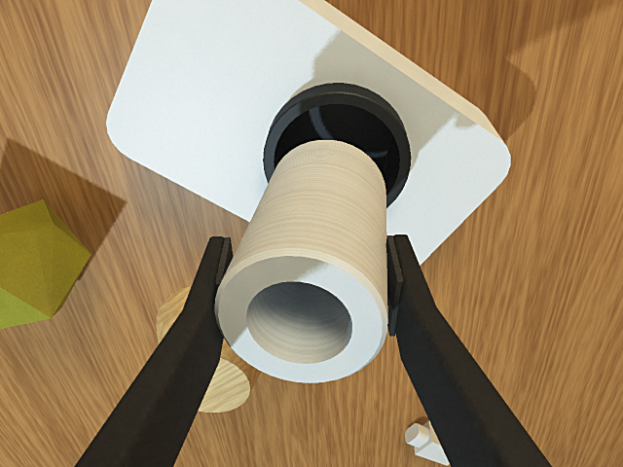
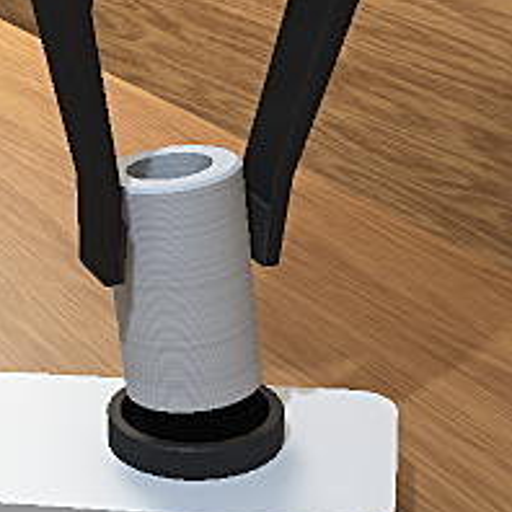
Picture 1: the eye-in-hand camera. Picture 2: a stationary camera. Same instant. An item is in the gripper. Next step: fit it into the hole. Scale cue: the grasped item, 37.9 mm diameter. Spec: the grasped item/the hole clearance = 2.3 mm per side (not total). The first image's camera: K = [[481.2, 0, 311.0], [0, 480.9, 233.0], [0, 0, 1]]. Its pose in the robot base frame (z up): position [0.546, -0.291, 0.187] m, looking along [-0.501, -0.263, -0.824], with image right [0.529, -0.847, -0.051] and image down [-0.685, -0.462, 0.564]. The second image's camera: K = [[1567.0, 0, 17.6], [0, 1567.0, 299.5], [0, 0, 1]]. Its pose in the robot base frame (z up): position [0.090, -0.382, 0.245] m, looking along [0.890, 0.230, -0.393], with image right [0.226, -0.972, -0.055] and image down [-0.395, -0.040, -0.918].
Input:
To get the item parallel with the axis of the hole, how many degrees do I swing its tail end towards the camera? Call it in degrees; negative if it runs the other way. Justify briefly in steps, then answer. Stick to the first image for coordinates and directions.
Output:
Tip at (327, 195)
50 mm back along its center line: (306, 288)
If it were straight, that would be at (322, 298)
The difference has a component of 8.9 px towards the camera
At about 3.16 px/mm, that's 8.9 / 3.16 = 2.8 mm
Its tail end leans asin(2.8 / 50) = 3° that way, so its tip points away from the camera
=> -3
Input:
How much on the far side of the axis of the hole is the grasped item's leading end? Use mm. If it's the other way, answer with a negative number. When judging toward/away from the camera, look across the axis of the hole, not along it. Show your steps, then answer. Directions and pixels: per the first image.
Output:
The first image: tip at (327, 195), hole at (336, 165)
The second image: tip at (193, 381), hole at (194, 407)
Let g be the gap along the axis, d the offset away from the first image's camera, and s the offset to the right in the first image
s ≈ -2.6 mm
In the first image it looks 9.7 mm out along the axis: 0.44 g + 0.9 d + 0.02 s = 9.7
In the second image it looks 7.1 mm out along the axis: 0.89 g - 0.42 d + 0.19 s = 7.1
Solving: g = 11.1 mm, d = 5.4 mm
=> 5.4
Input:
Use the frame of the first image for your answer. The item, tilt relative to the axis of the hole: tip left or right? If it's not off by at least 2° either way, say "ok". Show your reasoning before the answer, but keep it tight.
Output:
Tip at (327, 195)
50 mm back along its center line: (306, 288)
If it were straight, that would be at (322, 298)
The difference has a component of 15.8 px left
At about 4.18 px/mm, that's 15.8 / 4.18 = 3.8 mm
Its tail end leans asin(3.8 / 50) = 4° that way, so its tip points right
=> Right
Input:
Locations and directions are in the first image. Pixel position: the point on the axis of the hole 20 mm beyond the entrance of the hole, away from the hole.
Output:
(335, 194)
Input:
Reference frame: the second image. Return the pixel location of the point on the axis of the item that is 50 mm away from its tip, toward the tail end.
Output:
(174, 211)
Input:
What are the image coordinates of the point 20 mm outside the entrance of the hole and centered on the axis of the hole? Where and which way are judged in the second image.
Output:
(194, 343)
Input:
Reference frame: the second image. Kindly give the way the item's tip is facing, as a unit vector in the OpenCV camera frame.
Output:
[0.14, 0.92, 0.36]
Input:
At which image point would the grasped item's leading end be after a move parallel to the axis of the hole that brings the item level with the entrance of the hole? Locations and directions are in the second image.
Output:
(194, 417)
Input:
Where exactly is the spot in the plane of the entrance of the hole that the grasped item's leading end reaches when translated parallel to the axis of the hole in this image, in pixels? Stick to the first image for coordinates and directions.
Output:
(328, 179)
